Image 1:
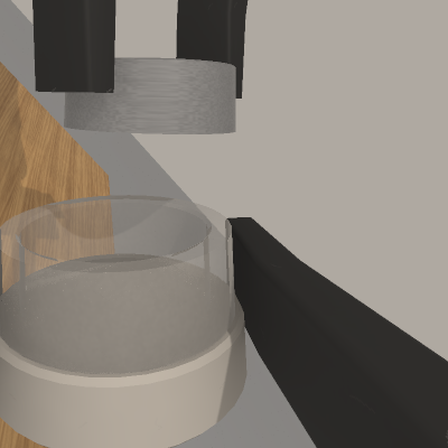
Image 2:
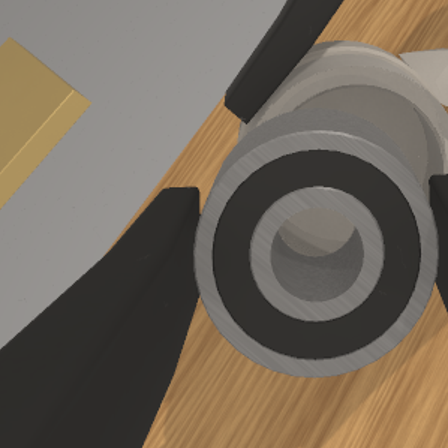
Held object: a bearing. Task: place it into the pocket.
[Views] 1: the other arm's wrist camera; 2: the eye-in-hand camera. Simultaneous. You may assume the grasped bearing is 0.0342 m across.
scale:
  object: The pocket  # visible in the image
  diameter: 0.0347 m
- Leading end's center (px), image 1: [148, 128]
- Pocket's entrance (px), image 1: [114, 224]
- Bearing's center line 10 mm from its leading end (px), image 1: [149, 78]
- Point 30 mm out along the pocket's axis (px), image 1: [110, 64]
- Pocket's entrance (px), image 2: [355, 180]
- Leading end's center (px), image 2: [316, 215]
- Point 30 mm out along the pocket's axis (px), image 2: [388, 260]
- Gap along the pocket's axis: 17.1 mm
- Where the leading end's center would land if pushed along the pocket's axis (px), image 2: [308, 176]
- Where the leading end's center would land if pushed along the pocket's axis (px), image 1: [151, 214]

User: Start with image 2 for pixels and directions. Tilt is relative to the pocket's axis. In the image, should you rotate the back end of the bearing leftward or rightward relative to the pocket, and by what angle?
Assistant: Rightward, 4°

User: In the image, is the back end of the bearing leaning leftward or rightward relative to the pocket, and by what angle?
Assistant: Leftward, 4°

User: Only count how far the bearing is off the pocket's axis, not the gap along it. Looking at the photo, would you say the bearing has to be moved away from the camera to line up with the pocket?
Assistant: Yes

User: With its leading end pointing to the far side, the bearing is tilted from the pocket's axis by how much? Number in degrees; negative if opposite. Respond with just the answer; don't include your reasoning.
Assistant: 1
